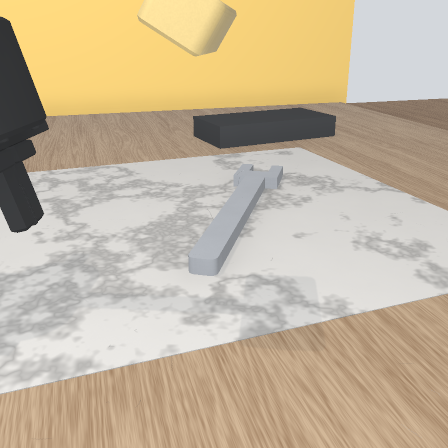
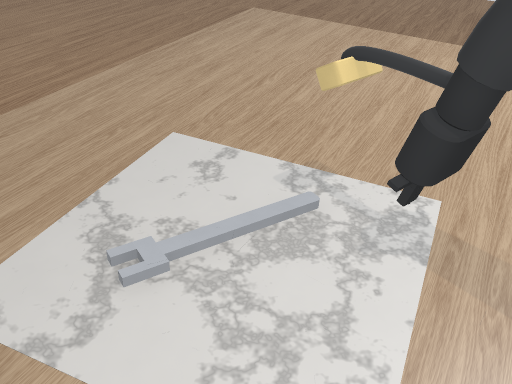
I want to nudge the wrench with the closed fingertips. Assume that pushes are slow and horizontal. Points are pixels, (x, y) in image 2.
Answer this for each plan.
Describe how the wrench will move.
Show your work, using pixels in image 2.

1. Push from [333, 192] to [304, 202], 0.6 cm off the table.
Center of mass: [216, 233]
The line of the push goes through the center of mass.
That leaves almost no lever to turn it.
Answer: It slides along with almost no turn.
